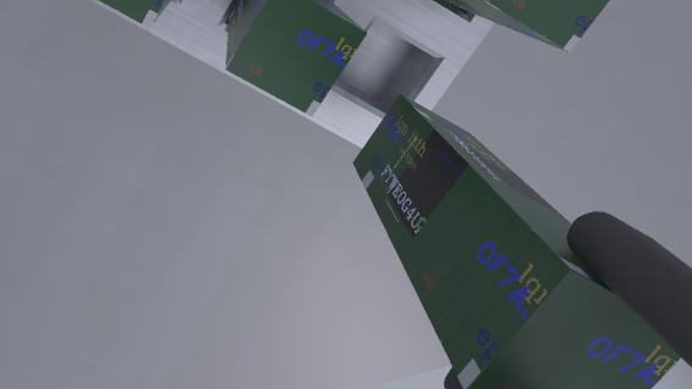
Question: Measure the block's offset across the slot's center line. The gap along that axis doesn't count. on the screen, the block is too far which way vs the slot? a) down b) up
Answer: a
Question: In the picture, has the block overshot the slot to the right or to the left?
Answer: It has overshot to the left.
